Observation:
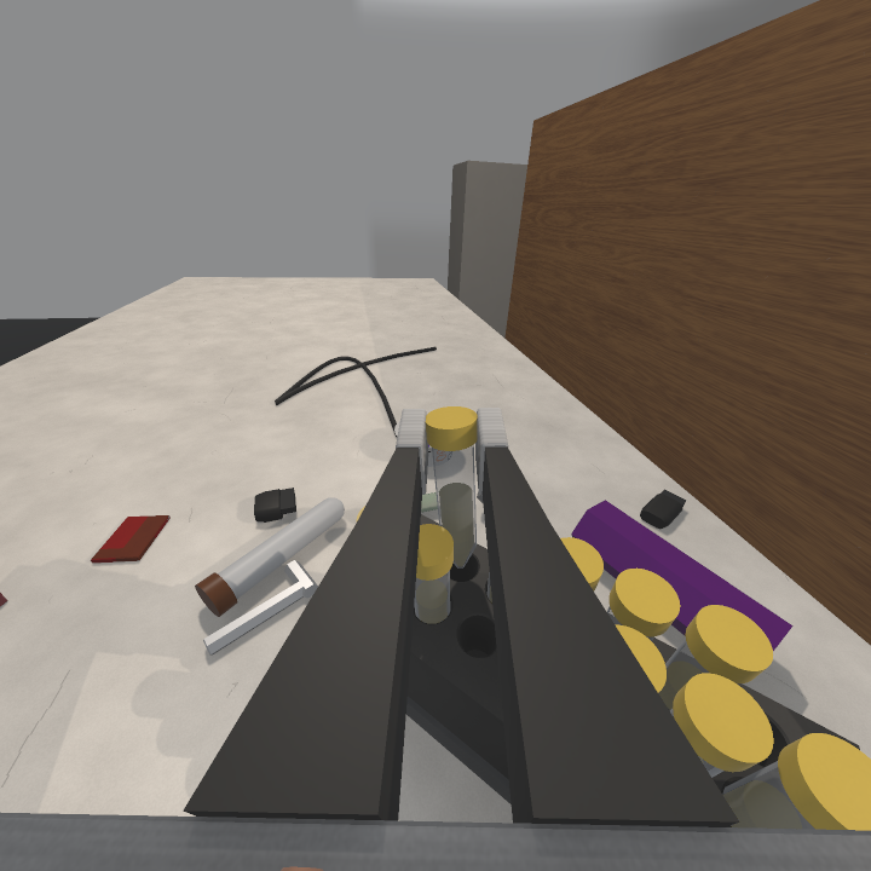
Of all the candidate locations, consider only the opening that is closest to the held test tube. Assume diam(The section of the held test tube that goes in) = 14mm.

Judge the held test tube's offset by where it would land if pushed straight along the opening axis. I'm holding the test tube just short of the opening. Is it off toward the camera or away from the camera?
It's off toward the camera.
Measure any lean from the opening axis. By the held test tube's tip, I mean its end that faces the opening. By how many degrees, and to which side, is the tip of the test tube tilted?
3.0° to the right
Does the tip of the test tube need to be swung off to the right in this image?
No.
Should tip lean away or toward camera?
away
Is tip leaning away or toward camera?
toward
